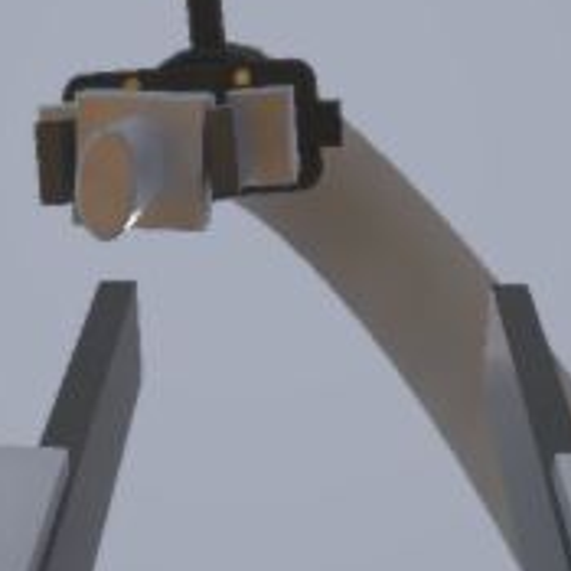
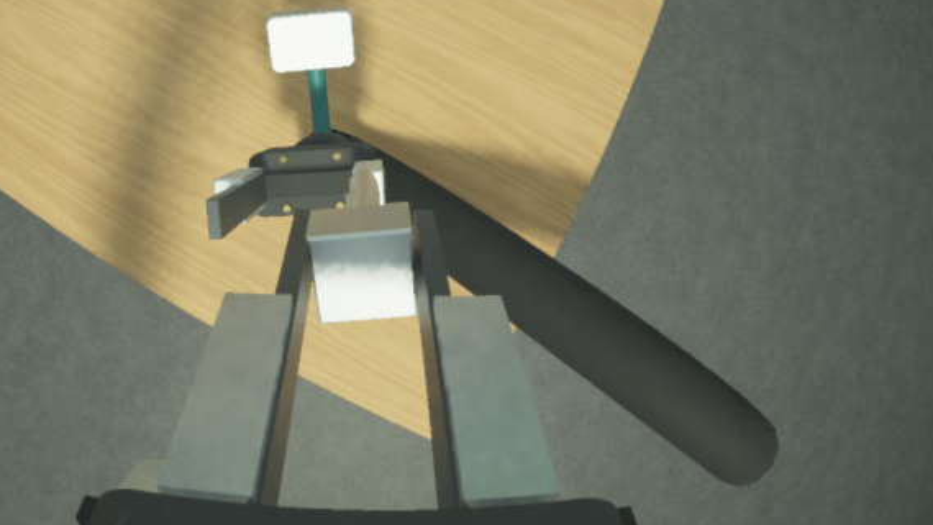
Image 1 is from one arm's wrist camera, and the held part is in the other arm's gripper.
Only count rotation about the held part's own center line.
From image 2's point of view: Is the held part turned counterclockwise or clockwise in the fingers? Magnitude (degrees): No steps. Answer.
Counterclockwise, 6°

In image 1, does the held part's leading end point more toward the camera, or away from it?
Toward

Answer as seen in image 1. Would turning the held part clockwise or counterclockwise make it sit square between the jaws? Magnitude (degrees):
Counterclockwise, 6°

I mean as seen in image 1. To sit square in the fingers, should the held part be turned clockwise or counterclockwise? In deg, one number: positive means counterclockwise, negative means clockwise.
6

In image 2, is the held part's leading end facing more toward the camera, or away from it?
Away

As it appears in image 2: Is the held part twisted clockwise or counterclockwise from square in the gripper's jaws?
Counterclockwise
